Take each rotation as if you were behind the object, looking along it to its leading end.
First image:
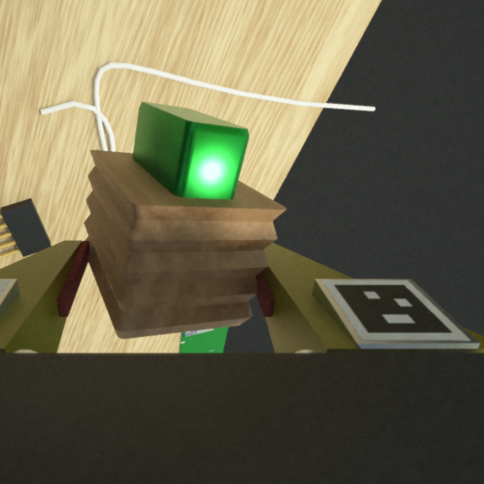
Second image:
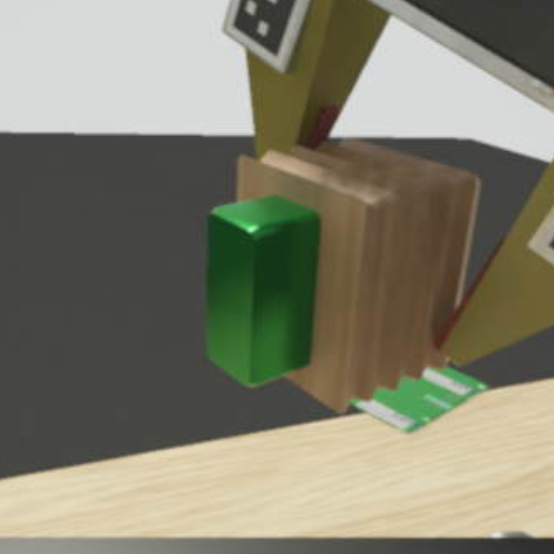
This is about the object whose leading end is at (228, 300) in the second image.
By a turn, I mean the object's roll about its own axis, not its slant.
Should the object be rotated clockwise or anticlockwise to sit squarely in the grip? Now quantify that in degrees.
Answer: Anticlockwise, 22°
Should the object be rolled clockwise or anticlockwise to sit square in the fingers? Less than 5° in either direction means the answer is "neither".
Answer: Anticlockwise
